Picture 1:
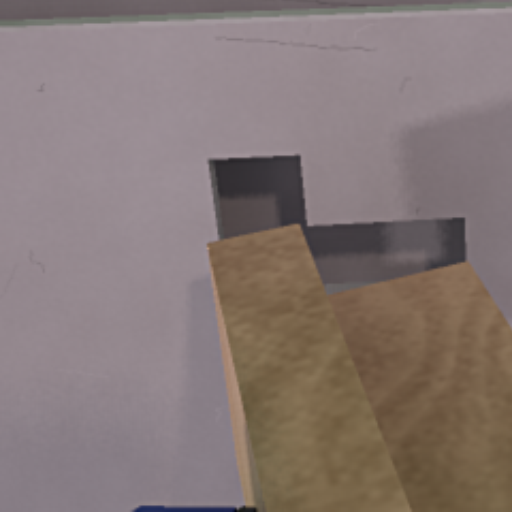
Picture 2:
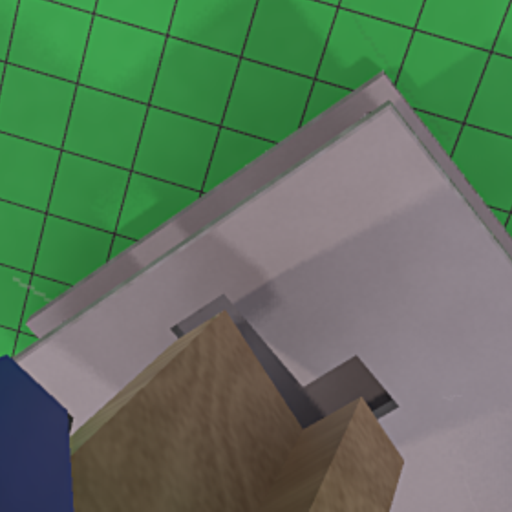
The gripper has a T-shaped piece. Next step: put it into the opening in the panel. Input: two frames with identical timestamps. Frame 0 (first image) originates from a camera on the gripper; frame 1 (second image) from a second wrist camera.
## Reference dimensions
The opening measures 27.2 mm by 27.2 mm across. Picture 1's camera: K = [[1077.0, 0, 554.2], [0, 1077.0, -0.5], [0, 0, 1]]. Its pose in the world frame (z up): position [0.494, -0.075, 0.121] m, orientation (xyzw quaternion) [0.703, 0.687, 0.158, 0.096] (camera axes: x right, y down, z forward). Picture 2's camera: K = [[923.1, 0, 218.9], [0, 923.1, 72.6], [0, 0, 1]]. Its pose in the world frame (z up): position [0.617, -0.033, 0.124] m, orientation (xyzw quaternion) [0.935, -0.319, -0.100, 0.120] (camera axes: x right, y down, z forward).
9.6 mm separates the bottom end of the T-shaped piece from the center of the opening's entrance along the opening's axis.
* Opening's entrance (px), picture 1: [345, 259]
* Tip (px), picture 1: [351, 324]
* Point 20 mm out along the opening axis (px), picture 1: [326, 379]
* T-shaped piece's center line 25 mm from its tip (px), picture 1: [417, 486]
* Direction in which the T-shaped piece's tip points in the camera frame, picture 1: [-0.39, -0.29, 0.88]
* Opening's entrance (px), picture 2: [258, 383]
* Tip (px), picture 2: [257, 415]
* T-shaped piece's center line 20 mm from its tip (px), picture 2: [203, 493]
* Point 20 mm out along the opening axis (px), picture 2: [246, 488]
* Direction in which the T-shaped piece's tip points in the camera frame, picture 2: [0.32, -0.06, 0.94]
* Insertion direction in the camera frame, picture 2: [0.11, -0.29, 0.95]
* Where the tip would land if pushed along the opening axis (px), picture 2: [262, 370]
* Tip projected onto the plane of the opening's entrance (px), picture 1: [358, 271]
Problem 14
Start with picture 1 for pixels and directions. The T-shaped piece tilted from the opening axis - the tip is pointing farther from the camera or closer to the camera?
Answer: Farther
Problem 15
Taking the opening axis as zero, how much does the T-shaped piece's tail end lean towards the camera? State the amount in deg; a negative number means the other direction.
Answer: 6
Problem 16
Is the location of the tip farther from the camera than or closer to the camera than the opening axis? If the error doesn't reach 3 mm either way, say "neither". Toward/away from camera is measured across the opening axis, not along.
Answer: neither
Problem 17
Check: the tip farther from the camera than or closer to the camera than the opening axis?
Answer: Farther
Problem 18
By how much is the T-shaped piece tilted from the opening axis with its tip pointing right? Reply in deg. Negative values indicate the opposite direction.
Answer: -17
